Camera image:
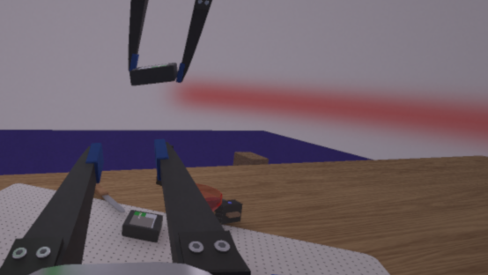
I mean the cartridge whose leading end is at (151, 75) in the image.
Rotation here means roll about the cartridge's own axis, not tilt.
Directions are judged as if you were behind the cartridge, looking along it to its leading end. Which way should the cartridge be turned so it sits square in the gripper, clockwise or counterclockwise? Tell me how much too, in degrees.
18° counterclockwise
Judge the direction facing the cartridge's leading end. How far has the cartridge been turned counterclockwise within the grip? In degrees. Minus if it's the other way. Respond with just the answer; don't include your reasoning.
18
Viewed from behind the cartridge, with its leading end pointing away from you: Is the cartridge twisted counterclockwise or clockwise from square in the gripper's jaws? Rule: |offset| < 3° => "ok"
clockwise
